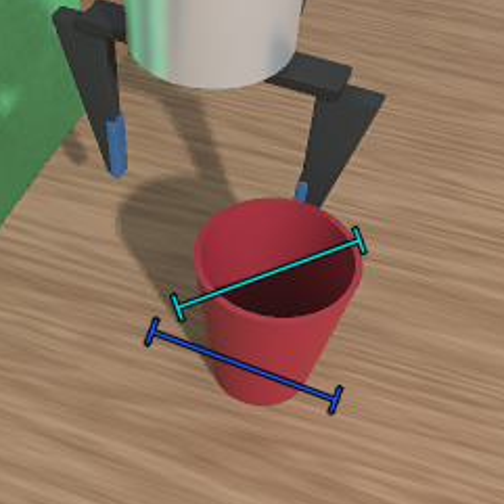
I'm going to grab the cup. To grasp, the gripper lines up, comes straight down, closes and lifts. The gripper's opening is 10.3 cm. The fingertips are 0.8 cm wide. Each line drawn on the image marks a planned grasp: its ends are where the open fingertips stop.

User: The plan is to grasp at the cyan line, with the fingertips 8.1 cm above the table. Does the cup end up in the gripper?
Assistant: Yes
